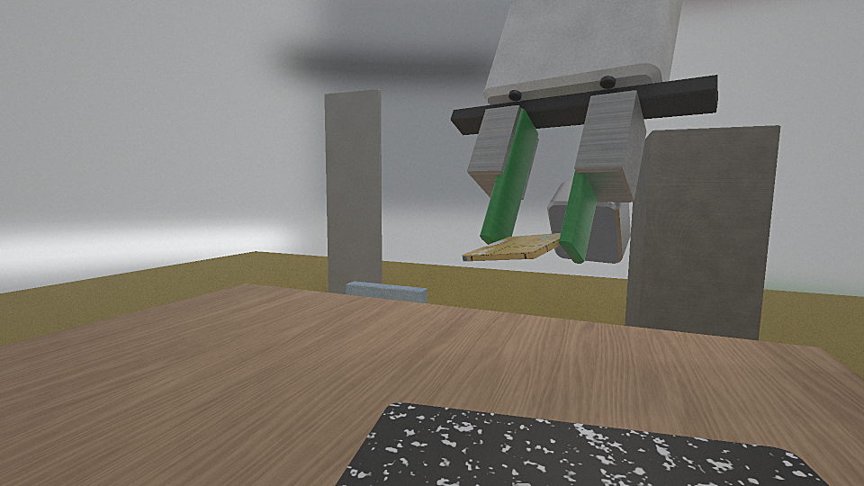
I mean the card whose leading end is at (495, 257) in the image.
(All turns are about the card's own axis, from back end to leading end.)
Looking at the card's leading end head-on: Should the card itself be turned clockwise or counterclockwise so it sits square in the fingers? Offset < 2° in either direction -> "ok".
clockwise

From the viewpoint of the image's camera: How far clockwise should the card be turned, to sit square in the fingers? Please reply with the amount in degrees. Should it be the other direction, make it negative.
8

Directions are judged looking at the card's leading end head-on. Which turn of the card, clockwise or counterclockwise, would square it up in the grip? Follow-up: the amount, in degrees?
8° clockwise
